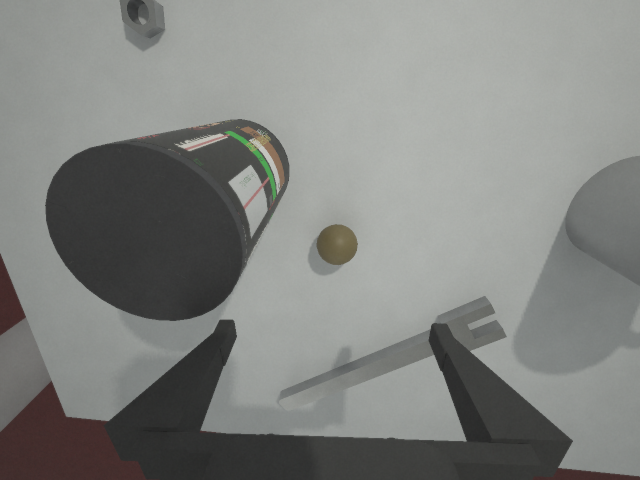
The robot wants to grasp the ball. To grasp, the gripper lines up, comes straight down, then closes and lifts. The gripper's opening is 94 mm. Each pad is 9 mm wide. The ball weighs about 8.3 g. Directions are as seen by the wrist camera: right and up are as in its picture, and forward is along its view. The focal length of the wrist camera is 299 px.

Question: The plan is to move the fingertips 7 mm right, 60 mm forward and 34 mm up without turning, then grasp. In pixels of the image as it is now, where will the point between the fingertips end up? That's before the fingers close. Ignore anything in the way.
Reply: (338, 254)

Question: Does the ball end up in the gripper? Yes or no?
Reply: No
